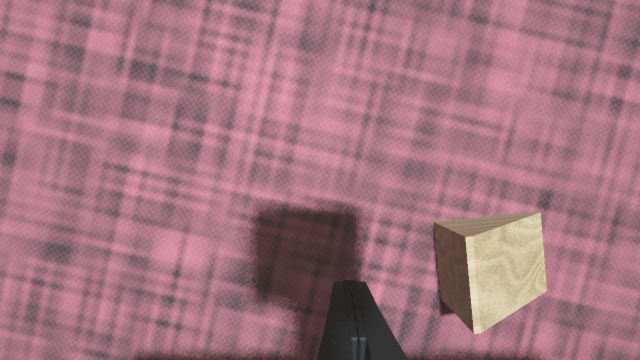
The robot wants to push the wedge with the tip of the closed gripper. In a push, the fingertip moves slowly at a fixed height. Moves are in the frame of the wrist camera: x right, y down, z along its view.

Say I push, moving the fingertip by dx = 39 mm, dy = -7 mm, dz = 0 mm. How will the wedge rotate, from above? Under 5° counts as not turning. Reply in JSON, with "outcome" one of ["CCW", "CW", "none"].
{"outcome": "none"}
